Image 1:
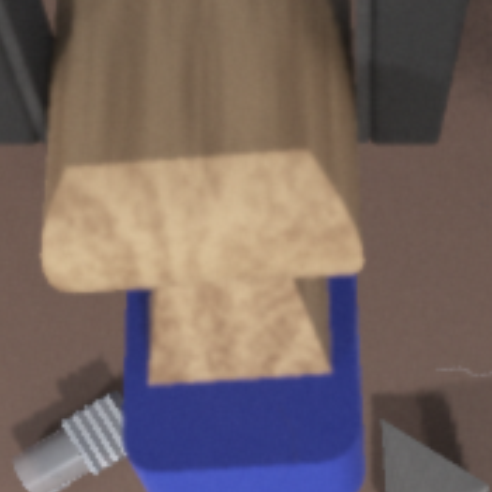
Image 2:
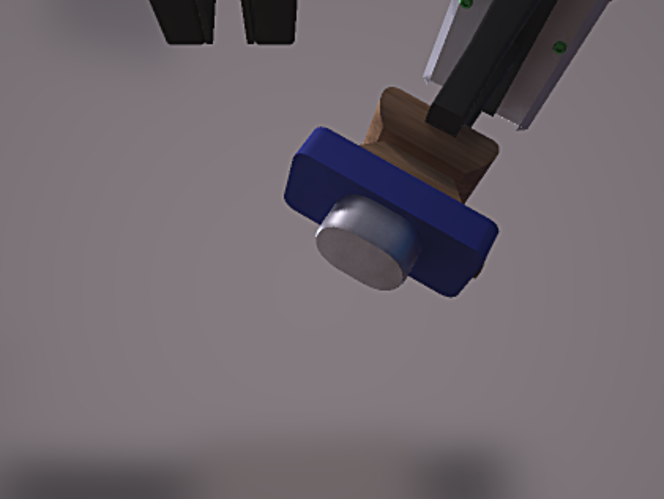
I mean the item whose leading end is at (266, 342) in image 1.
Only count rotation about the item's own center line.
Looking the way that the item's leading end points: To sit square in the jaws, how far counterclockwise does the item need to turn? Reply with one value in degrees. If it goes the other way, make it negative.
-2
